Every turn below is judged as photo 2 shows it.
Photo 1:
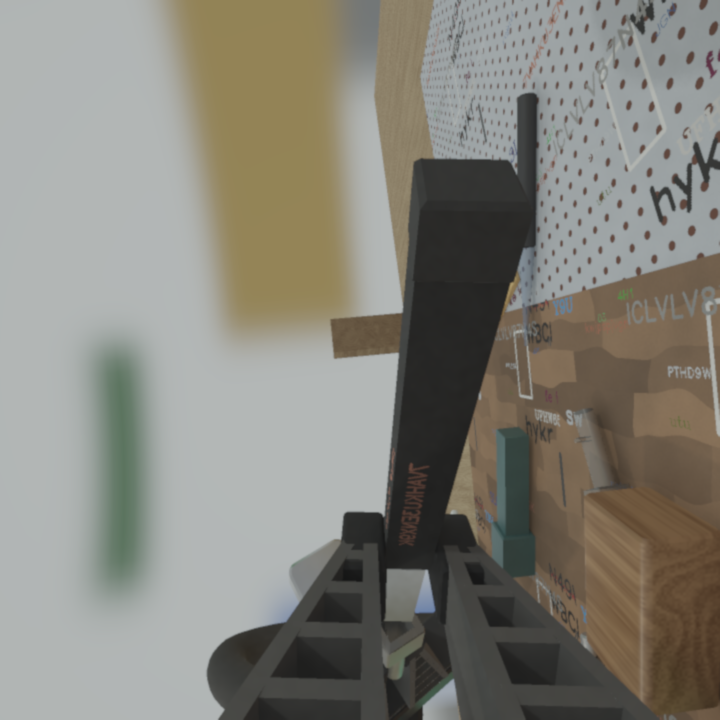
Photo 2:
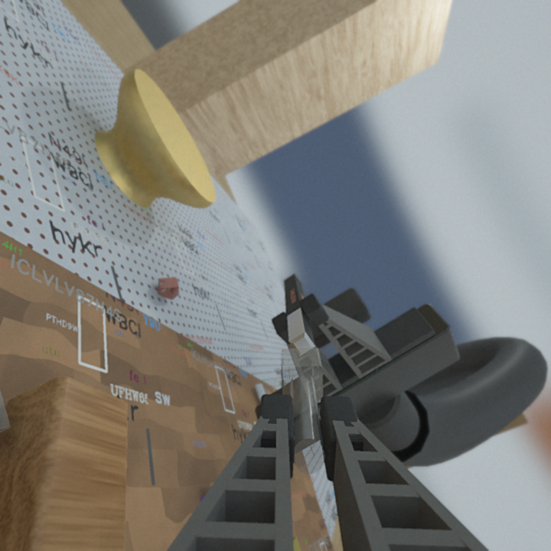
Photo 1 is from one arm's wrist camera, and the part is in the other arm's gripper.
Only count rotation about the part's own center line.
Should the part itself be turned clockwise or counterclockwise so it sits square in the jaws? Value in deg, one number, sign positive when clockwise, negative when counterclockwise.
+5
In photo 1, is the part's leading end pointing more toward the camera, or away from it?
Toward
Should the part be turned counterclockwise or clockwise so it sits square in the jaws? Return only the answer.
Clockwise
